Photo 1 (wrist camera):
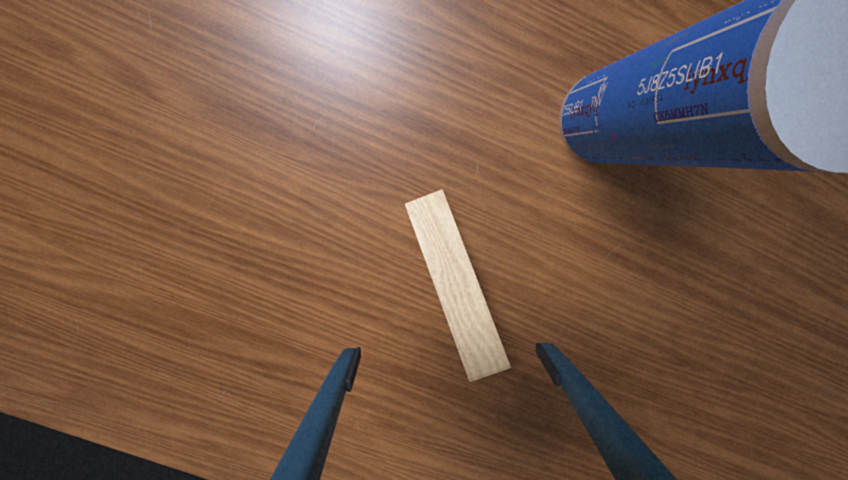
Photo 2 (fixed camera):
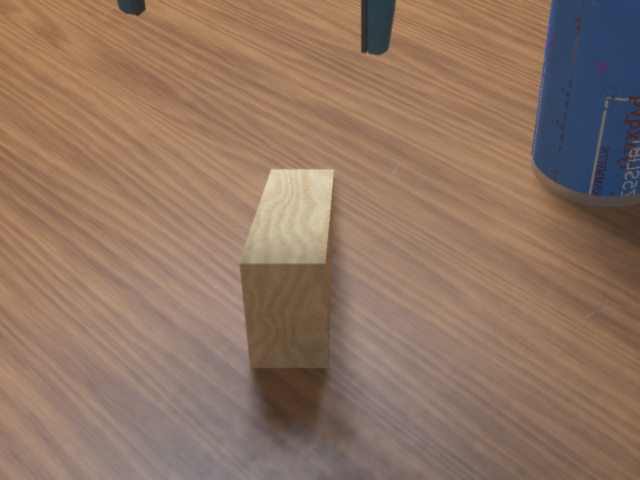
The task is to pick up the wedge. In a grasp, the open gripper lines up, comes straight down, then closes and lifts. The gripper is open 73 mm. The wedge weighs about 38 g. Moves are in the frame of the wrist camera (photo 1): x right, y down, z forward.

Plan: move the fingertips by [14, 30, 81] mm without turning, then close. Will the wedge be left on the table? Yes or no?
Yes

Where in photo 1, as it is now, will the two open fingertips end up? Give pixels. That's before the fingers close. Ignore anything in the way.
[405, 359] and [518, 356]

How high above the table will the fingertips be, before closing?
20 mm
